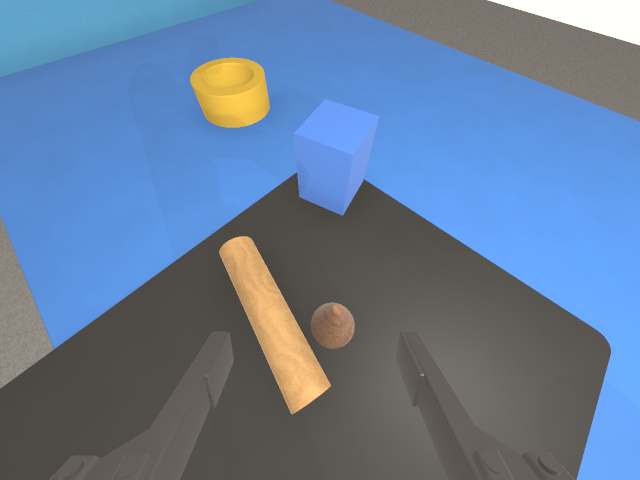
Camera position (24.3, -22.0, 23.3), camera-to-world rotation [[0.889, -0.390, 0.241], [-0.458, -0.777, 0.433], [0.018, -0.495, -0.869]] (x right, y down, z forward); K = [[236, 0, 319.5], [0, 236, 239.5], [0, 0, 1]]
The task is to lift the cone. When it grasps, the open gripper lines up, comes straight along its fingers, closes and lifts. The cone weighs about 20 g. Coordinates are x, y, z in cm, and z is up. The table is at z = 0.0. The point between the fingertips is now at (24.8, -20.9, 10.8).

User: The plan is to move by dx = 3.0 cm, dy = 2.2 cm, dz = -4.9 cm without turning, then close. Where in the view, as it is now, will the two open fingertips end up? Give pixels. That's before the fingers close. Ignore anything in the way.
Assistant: (284, 302) and (392, 303)

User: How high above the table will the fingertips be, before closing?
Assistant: 5.9 cm

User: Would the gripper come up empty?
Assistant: No

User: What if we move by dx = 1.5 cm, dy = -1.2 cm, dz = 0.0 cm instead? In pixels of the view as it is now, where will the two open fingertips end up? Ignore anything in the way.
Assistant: (271, 354) and (437, 354)

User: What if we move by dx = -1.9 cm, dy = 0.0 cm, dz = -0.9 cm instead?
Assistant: (200, 366) and (362, 366)
